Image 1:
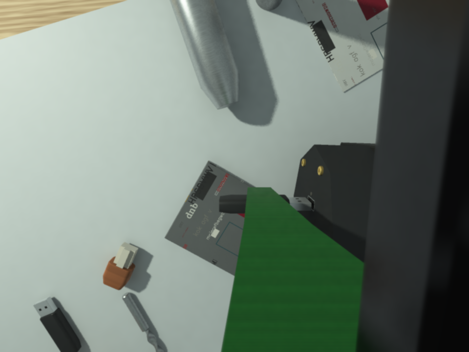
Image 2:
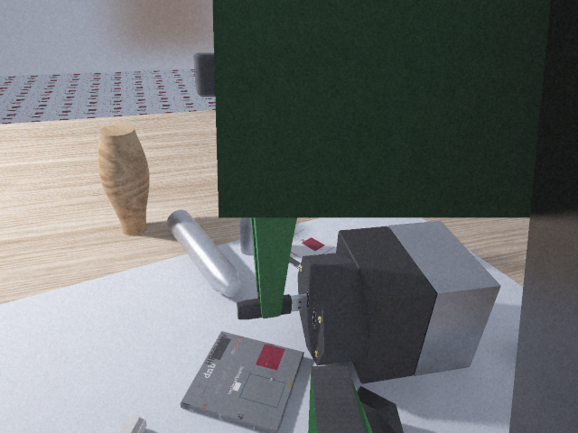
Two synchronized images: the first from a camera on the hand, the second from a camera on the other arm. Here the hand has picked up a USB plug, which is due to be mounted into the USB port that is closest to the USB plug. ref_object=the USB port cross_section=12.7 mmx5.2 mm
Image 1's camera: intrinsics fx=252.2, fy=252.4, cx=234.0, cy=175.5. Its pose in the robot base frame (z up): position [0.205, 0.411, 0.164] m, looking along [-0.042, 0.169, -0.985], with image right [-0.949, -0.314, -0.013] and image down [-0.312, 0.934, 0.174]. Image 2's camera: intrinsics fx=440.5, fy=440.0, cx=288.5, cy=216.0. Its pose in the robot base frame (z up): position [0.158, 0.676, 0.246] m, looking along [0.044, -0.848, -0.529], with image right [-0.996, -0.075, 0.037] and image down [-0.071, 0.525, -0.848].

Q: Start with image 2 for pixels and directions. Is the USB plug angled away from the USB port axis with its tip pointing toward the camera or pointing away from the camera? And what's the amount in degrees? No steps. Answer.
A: Away, 2 degrees
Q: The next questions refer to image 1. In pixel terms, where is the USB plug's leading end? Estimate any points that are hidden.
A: (308, 203)
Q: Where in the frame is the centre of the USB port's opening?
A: (310, 203)
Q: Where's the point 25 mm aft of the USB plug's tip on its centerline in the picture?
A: (264, 203)
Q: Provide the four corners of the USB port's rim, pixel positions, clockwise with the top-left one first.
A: (308, 195), (314, 201), (313, 211), (307, 204)
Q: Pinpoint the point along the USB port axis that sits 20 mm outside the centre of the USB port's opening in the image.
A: (275, 201)
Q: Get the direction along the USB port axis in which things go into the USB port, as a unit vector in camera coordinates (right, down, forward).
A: [1.00, 0.04, -0.01]
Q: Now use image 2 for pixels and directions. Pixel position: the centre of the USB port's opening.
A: (307, 300)
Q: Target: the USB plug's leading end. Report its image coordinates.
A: (306, 301)
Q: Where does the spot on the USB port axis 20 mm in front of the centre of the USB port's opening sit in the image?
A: (280, 303)
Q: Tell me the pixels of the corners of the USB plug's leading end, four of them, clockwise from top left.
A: (306, 293), (307, 297), (306, 309), (304, 305)
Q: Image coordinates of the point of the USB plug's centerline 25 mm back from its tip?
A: (272, 306)
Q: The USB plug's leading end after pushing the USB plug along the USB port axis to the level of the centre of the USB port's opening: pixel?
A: (307, 301)
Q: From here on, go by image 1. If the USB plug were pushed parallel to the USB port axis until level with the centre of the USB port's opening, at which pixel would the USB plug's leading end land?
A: (310, 203)
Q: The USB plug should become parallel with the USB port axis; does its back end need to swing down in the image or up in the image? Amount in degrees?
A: Up, 2 degrees
